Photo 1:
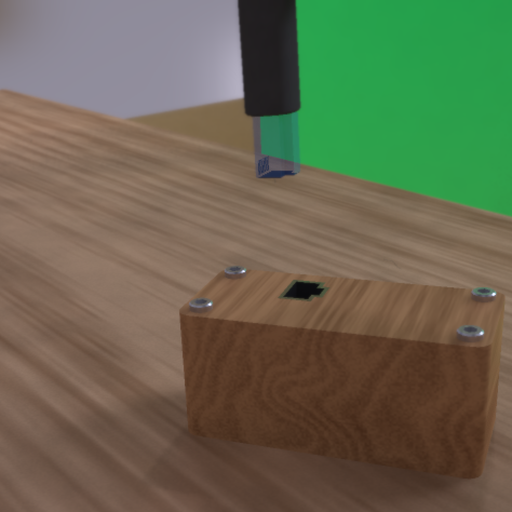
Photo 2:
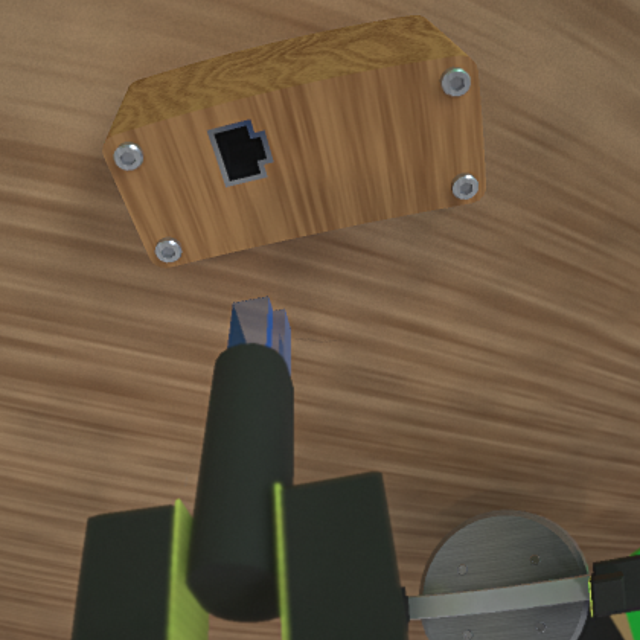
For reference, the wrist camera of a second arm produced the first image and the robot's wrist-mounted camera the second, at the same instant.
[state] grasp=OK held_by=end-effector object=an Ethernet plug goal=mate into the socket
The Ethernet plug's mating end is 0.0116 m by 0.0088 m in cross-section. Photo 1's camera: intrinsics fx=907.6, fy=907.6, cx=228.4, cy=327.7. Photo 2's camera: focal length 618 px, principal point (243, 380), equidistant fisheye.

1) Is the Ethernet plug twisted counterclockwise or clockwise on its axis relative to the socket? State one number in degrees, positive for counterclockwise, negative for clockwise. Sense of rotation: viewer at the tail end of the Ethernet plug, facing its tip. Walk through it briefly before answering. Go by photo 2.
Across its tip, its midline runs from (235, 327) to (282, 319)
Matched to the socket, that would run from (235, 327) to (282, 319)
So it's rolled about 0°
Answer: 0
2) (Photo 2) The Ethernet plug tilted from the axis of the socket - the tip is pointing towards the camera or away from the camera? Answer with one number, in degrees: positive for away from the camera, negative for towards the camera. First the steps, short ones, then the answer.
If it were straight, the Ethernet plug would be seen about 41° from end-on
It's seen about 38° from end-on
Its tail end leans 41 - 38 = 3° towards the camera, so its tip points away from the camera
Answer: 3
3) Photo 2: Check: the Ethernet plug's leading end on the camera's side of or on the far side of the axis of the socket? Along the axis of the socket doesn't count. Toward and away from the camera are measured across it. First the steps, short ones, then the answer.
Photo 2: tip at (258, 323), socket at (237, 153)
Photo 1: tip at (276, 174), socket at (301, 290)
Let g be the gap along the axis, d the offset away from photo 2's camera, and s the offset to the right in photo 2
s ≈ 3.1 mm
In photo 2 it looks 30.9 mm out along the axis: 0.43 g + 0.9 d - 0.02 s = 30.9
In photo 1 it looks 29.0 mm out along the axis: 0.93 g - 0.32 d - 0.19 s = 29.0
Solving: g = 37.5 mm, d = 16.5 mm
Answer: far side
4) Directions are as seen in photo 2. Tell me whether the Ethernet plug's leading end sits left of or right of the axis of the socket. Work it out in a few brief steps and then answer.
Tip at (258, 323), socket at (237, 153)
Gap along the axis ≈ 37.4 mm
Pushed straight in, it lands at (253, 217)
Its miss has a component of 13.9 px right
Scale that way ≈ 4.49 px/mm
Offset = 13.9 / 4.49 = 3.1 mm
Answer: right
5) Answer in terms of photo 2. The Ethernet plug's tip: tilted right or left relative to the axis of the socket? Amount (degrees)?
4° right
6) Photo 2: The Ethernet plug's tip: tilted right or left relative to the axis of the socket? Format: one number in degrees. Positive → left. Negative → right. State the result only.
-4
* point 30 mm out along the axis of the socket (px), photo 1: (300, 185)
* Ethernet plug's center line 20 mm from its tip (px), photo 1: (271, 91)
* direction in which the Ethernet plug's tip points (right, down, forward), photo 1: [0.07, 0.95, 0.32]
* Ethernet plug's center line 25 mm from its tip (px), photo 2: (251, 423)
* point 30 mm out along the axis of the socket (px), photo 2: (238, 226)
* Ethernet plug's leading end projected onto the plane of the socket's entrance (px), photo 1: (280, 312)
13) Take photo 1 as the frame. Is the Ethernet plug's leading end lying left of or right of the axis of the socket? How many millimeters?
6.0 mm left
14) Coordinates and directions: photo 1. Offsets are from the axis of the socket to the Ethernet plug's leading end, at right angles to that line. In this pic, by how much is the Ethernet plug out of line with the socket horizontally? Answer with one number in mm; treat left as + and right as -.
+6.0 mm
